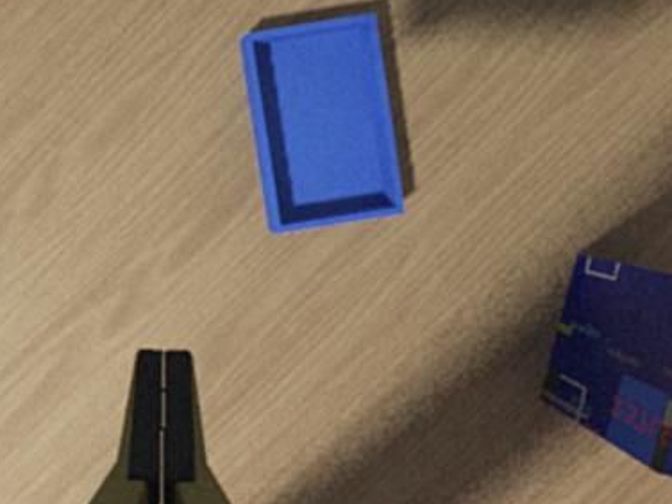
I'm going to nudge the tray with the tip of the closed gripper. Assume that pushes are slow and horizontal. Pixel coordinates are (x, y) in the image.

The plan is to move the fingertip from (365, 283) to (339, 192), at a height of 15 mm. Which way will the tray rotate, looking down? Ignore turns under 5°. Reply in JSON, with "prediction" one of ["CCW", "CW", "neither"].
{"prediction": "neither"}

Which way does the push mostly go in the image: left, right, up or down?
up
